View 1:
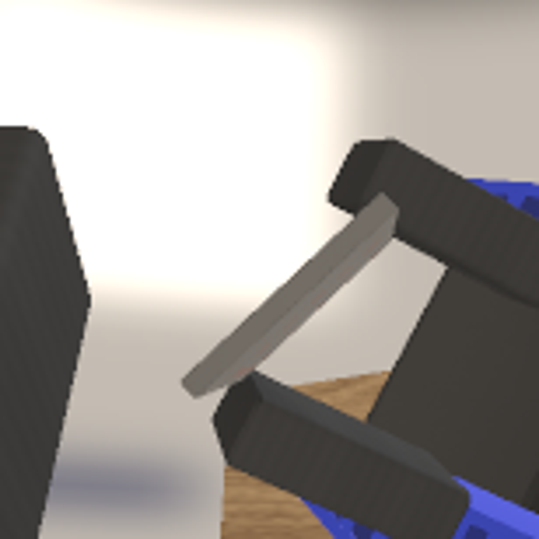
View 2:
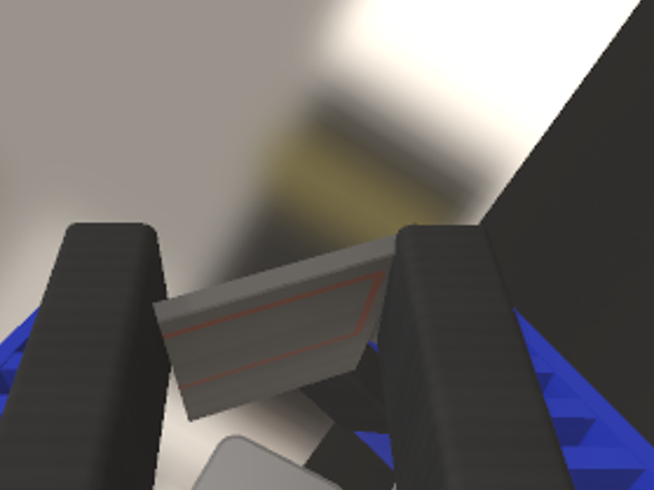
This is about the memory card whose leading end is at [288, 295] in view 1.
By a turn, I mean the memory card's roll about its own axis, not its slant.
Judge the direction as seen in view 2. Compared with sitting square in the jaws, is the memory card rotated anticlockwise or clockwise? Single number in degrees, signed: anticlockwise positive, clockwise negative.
20
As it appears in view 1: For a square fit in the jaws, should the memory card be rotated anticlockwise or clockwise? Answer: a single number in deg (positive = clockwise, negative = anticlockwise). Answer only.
-20
